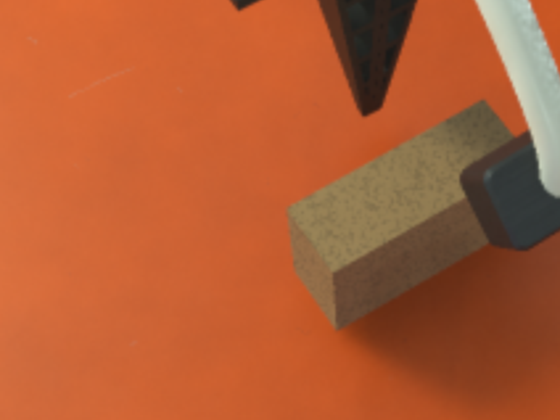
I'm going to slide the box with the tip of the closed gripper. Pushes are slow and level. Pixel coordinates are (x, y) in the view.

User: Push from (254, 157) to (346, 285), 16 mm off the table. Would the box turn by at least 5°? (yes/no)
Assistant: yes

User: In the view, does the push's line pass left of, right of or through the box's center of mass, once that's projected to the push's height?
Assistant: Left of it
